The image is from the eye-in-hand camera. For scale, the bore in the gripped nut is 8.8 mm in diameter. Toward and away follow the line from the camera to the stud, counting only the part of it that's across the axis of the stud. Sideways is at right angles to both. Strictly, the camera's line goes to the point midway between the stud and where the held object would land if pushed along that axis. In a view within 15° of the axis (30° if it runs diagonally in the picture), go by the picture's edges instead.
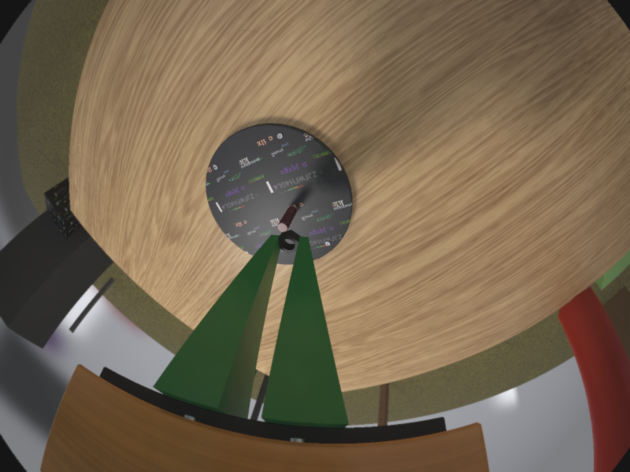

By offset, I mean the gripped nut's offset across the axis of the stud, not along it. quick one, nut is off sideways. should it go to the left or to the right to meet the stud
to the left
